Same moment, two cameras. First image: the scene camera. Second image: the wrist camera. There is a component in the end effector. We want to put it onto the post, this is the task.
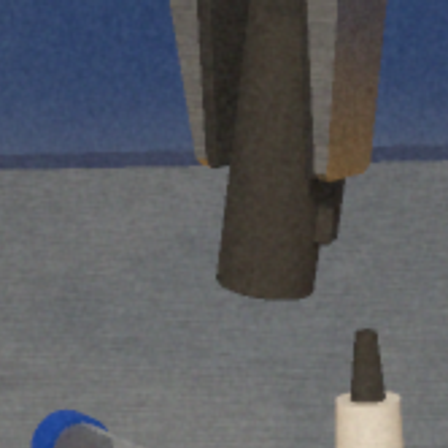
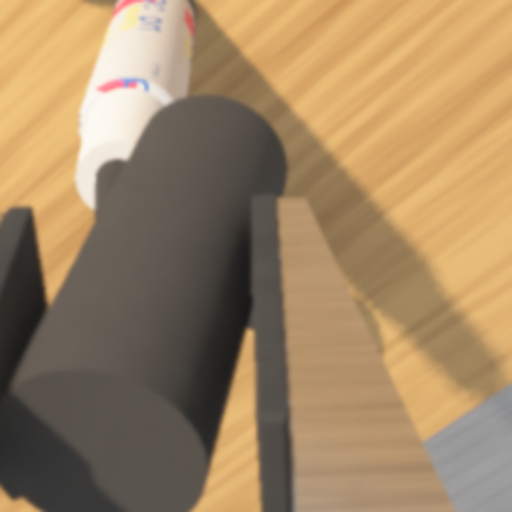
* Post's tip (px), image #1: (365,331)
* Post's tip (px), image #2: (109,221)

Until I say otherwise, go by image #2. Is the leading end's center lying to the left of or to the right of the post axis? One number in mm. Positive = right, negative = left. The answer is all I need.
9.8

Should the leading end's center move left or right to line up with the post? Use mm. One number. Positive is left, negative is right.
9.8
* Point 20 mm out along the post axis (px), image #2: (88,316)
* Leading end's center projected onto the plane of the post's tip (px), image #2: (213,134)
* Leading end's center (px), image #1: (264,285)
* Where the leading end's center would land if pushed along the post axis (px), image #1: (266,334)
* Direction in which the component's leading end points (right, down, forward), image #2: [0.16, -0.55, 0.82]

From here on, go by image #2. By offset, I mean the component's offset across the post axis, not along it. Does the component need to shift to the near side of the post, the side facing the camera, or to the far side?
far

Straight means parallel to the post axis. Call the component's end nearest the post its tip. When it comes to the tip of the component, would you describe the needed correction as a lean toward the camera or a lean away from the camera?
Away
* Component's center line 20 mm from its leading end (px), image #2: (169,273)
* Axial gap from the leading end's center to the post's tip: 7.6 mm
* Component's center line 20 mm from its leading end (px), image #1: (281,159)
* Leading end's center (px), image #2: (212,163)

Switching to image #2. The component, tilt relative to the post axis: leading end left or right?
Right

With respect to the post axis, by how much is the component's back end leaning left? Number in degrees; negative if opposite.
8
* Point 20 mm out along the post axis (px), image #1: (361,203)

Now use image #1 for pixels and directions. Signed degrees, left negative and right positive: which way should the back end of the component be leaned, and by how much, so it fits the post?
-10°
